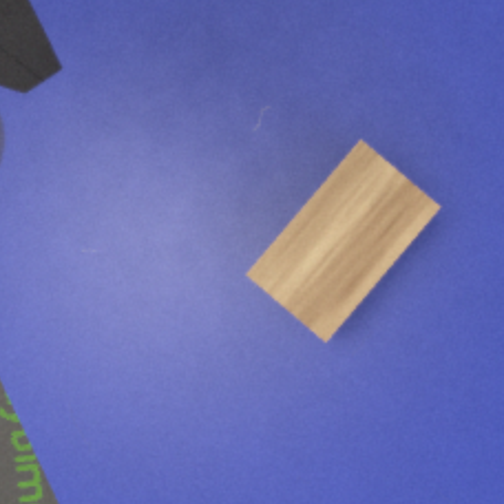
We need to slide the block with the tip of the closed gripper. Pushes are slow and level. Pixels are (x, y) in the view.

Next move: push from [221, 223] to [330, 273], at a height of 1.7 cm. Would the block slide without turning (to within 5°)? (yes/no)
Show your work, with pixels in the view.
In the view, it goes mostly right.
The center of mass is at [344, 241].
The push's line passes below the center of mass.
Pushing right, below the center of mass, turns it counterclockwise.
Answer: no
